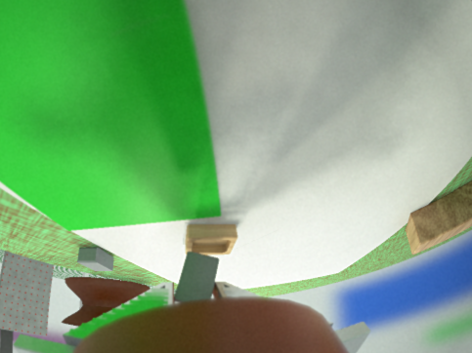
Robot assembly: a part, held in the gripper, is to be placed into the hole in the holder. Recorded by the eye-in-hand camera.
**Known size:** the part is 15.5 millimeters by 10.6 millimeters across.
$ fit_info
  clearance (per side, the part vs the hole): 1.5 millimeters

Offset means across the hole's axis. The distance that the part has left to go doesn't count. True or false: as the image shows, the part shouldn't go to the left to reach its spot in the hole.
True
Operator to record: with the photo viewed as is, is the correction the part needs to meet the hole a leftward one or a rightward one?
Rightward
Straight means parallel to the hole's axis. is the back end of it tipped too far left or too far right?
left
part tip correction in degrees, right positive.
-16
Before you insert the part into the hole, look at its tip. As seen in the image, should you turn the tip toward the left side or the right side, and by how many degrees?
The left side, 16 degrees
